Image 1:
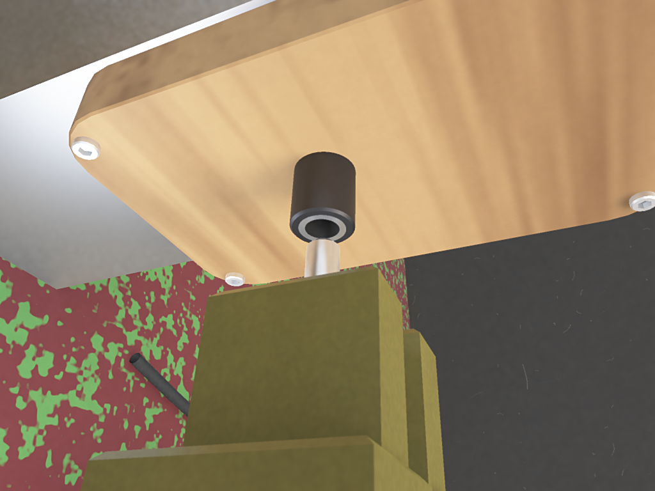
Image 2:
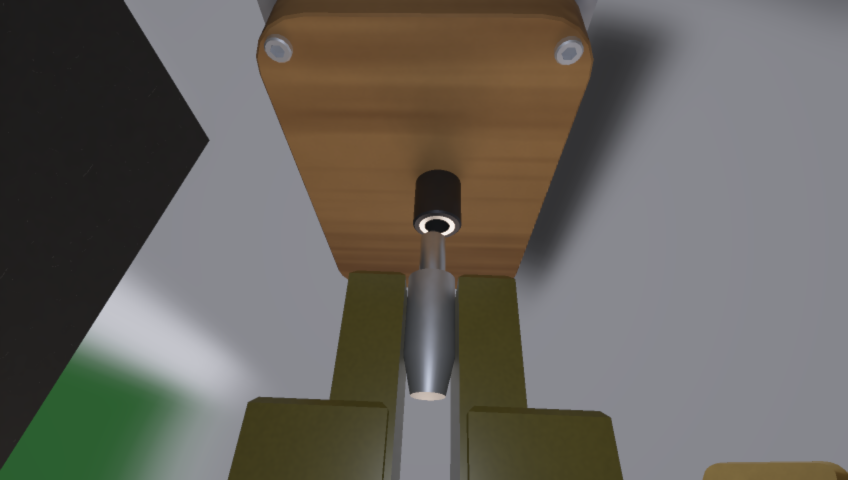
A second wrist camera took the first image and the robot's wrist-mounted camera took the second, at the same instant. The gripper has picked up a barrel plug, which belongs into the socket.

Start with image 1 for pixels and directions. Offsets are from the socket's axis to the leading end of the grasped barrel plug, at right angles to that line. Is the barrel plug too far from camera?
Yes

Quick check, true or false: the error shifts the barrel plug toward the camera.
False
